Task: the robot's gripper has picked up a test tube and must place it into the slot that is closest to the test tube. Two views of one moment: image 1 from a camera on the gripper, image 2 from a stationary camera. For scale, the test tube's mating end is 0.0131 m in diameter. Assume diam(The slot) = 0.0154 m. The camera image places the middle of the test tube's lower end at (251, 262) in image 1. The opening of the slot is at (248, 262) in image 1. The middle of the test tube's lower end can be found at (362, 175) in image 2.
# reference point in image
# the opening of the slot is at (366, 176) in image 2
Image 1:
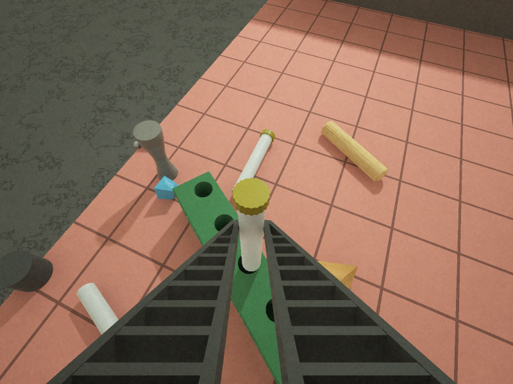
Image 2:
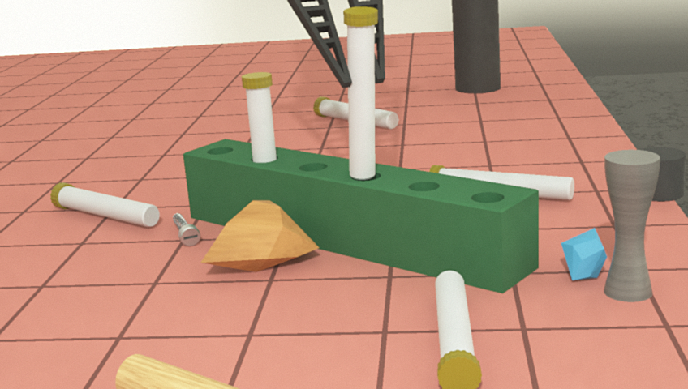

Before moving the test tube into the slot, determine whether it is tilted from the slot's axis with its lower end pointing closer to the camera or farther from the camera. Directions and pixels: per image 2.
Farther

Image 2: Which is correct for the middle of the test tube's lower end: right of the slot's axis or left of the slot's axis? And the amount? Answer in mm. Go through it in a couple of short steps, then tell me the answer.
Lower end at (362, 175), slot at (366, 176)
Gap along the axis ≈ 0.8 mm
Pushed straight in, it lands at (362, 176)
Its miss has a component of 3.7 px left
Scale that way ≈ 1.95 px/mm
Offset = 3.7 / 1.95 = 1.9 mm
Answer: 1.9 mm left

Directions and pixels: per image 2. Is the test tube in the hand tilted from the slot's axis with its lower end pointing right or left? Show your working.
Lower end at (362, 175)
50 mm back along its center line: (361, 81)
If it were straight, that would be at (356, 79)
The difference has a component of 5.0 px right
At about 2.03 px/mm, that's 5.0 / 2.03 = 2.5 mm
Its back end leans asin(2.5 / 50) = 3° that way, so its lower end points left
Answer: Left
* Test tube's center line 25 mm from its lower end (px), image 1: (251, 248)
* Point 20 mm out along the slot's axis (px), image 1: (248, 254)
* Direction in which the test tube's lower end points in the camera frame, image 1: [0.00, 0.59, 0.81]
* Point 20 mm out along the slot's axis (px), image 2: (363, 138)
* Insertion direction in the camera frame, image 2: [0.07, 0.95, 0.32]
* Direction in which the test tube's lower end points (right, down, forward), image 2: [0.02, 0.92, 0.40]
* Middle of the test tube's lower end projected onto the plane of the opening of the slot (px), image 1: (251, 263)
